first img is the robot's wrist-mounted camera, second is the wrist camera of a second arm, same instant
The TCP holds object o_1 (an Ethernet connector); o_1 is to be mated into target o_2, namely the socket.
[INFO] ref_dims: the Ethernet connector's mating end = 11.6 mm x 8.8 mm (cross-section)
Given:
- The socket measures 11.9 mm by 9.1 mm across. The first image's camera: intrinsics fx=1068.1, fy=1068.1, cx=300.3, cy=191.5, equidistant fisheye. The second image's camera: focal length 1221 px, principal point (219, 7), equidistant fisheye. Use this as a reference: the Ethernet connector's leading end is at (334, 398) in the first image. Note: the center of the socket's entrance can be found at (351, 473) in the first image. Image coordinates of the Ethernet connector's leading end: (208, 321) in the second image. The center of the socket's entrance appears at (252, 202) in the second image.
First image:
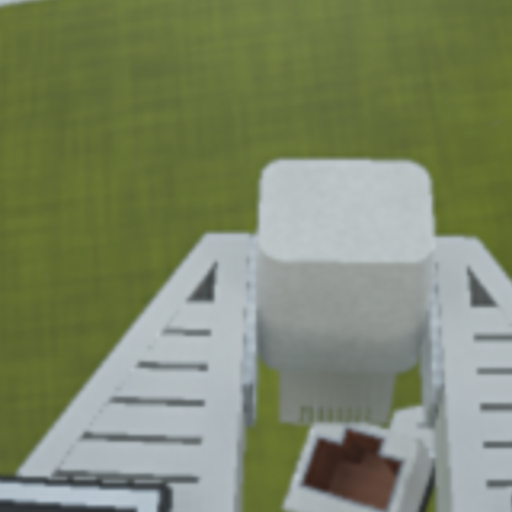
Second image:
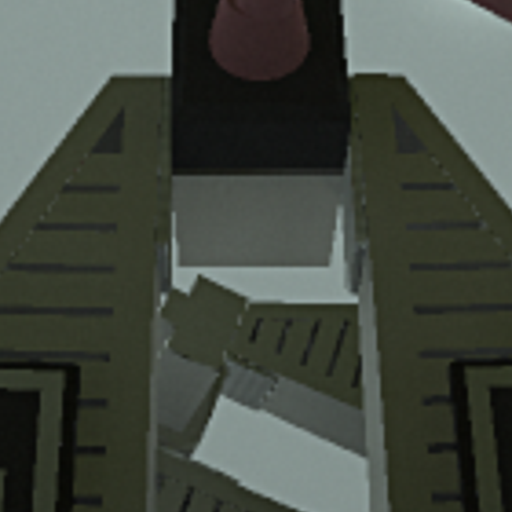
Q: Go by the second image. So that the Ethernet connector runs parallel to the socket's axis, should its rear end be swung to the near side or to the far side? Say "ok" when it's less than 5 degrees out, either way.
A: Far side

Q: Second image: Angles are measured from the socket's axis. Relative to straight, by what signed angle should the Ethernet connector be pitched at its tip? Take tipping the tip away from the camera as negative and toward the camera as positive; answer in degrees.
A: +8°
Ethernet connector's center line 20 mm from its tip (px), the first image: (341, 294)
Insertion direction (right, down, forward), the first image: [0.22, 0.43, 0.87]
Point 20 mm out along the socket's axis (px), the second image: (248, 297)

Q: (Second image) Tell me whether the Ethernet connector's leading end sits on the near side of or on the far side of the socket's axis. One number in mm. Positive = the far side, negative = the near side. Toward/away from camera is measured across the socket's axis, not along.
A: -1.1
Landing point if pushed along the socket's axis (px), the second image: (207, 211)
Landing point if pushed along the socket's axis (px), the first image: (369, 444)
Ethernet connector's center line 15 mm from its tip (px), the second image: (171, 385)
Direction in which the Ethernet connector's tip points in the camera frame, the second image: [0.31, -0.71, -0.63]

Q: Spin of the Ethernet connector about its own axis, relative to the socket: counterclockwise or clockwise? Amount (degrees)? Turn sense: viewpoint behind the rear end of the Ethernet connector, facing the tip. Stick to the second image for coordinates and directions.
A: 20 degrees counterclockwise

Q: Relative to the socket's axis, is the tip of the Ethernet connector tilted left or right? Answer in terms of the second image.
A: Right

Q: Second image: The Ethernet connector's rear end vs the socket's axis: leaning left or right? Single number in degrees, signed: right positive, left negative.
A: -18

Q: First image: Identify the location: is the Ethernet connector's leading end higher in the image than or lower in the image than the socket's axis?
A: Higher

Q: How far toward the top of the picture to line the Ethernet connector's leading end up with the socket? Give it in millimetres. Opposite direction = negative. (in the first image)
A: -3.8
